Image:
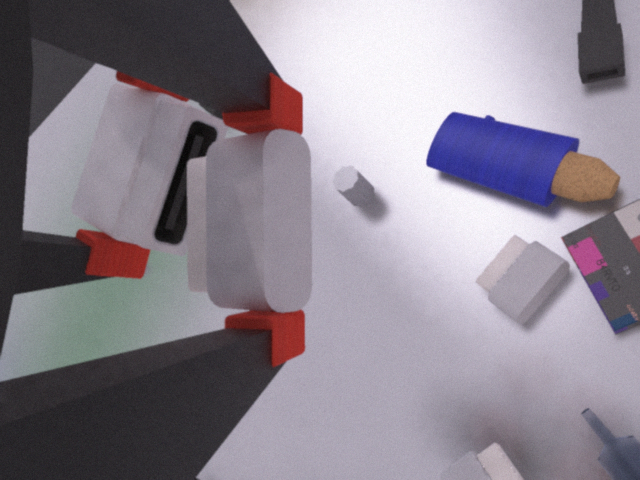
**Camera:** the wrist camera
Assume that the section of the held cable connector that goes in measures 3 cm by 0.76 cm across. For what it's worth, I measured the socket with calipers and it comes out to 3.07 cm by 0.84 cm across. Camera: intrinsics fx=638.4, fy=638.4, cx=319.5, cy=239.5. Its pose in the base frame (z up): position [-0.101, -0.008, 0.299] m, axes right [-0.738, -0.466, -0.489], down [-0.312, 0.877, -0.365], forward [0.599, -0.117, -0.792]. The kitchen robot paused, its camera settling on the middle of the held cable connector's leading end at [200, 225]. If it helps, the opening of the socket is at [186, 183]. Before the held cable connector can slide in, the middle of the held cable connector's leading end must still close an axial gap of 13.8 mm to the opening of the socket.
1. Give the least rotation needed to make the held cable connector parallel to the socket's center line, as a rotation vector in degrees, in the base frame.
[-2, -4, -16]

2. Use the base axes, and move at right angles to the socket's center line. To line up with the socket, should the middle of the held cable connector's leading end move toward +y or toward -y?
-y

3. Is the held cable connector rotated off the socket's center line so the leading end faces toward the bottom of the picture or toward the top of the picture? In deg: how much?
down, 17°

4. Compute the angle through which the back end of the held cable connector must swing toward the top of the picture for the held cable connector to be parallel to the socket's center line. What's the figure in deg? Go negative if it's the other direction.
-17

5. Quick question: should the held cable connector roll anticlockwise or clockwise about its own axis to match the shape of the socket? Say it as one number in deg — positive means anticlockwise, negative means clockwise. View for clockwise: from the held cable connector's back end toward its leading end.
-11

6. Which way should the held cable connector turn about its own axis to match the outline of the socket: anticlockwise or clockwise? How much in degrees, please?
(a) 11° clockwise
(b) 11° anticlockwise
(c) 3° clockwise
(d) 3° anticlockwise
a

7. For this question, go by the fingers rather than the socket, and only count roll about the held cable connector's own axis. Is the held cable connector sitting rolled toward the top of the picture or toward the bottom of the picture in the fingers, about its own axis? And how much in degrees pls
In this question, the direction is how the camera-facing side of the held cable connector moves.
0°

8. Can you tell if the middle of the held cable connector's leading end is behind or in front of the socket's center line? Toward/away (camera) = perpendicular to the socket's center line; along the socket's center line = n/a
in front

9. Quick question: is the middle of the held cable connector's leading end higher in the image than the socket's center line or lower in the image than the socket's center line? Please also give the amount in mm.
lower, 7.8 mm

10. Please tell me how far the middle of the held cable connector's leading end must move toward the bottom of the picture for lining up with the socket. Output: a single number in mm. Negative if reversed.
-7.8

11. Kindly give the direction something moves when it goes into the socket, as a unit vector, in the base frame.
[0.99, 0.00, -0.11]

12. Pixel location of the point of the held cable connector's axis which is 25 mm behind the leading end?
[276, 221]

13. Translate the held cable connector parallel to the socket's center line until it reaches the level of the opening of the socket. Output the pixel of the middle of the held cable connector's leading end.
[169, 211]

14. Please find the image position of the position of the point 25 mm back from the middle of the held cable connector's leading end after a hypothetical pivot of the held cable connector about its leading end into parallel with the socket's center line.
[269, 257]

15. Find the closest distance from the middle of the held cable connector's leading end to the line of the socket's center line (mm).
7.9 mm
